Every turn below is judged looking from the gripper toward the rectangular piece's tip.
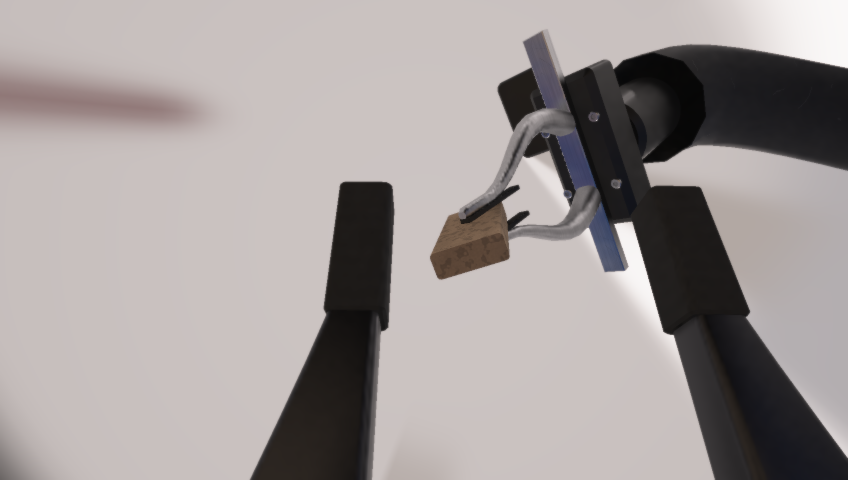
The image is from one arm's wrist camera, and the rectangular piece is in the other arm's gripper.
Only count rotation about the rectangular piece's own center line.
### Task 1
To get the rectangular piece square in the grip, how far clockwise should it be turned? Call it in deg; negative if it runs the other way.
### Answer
3
